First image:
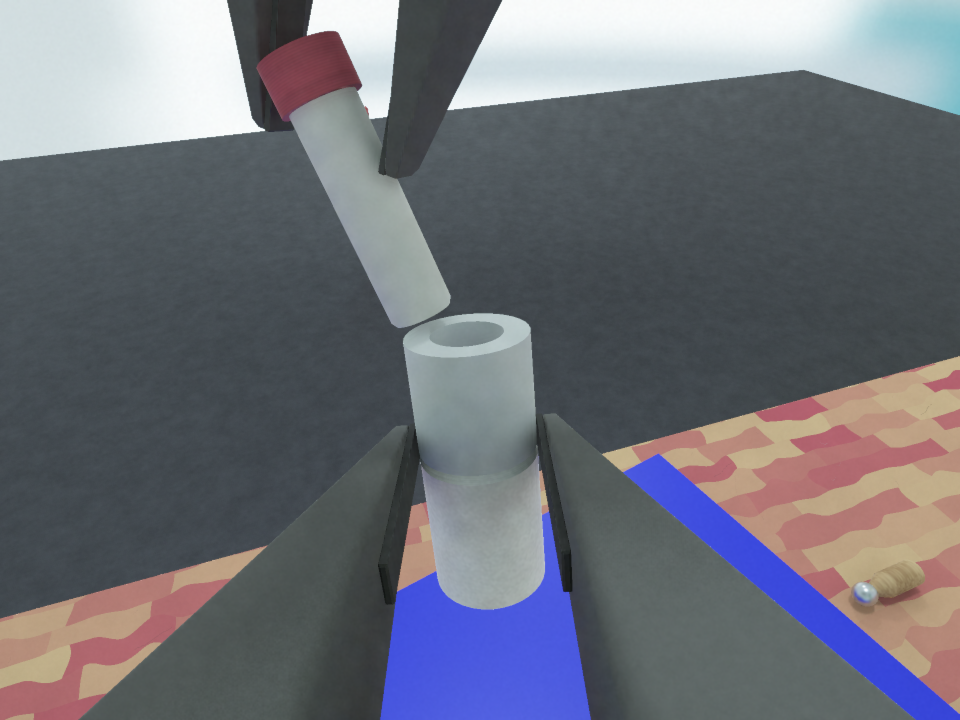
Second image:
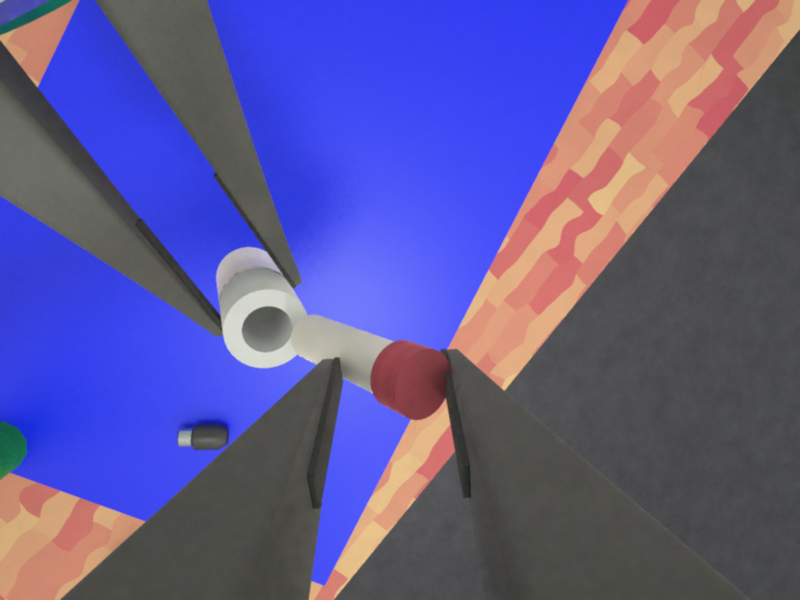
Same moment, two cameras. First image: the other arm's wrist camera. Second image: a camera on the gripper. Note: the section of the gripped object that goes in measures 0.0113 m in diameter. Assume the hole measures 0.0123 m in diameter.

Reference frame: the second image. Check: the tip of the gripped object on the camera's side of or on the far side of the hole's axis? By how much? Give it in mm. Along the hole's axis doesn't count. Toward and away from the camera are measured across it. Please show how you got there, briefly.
The second image: tip at [309, 335], hole at [267, 329]
The first image: tip at [423, 314], hole at [466, 333]
Let g be the gap along the axis, d the offset away from the second image's camera, and s the offset to the right in the second image
s ≈ 8.8 mm
In the second image it looks 4.9 mm out along the axis: 0.38 g + 0.92 d - 0.08 s = 4.9
In the first image it looks 4.1 mm out along the axis: 0.94 g + 0.32 d + 0.08 s = 4.1
Solving: g = 1.8 mm, d = 5.4 mm
Answer: Far side, 5.4 mm
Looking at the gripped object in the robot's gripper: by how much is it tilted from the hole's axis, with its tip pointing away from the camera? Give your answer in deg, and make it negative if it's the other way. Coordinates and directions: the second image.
+1
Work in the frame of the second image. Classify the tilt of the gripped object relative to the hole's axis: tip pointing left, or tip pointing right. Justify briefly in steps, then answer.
Tip at [309, 335]
30 mm back along its center line: [378, 365]
If it were straight, that would be at [339, 390]
The difference has a component of 46.5 px right
At about 4.94 px/mm, that's 46.5 / 4.94 = 9.4 mm
Its tail end leans asin(9.4 / 30) = 18° that way, so its tip points left
Answer: Left
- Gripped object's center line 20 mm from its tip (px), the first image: [371, 205]
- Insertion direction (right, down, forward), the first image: [0.09, 0.92, 0.37]
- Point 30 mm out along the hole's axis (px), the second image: [286, 384]
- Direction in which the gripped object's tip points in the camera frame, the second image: [-0.61, -0.15, 0.78]
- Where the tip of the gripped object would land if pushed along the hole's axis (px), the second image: [308, 333]
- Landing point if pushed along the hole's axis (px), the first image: [424, 323]
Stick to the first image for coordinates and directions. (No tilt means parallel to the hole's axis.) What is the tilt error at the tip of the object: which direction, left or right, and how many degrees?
Right, 18°
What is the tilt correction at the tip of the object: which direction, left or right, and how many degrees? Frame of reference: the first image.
Left, 18°
